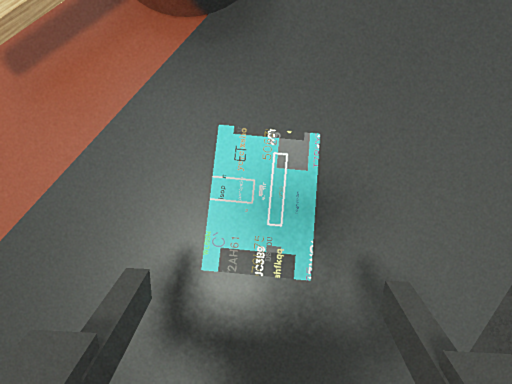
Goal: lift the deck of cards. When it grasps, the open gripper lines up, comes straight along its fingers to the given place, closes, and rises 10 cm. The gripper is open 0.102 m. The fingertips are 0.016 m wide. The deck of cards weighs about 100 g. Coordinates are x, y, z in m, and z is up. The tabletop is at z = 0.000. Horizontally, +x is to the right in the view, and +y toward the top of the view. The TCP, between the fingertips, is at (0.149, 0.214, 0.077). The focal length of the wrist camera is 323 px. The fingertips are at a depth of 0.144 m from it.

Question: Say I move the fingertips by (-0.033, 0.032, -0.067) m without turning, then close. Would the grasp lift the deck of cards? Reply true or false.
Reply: false

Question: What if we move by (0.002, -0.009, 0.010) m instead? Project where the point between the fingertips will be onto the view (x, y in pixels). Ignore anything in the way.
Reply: (271, 313)

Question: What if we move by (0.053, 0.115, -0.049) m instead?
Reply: (343, 97)

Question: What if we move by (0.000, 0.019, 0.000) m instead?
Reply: (266, 245)

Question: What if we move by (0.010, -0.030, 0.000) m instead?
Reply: (289, 359)
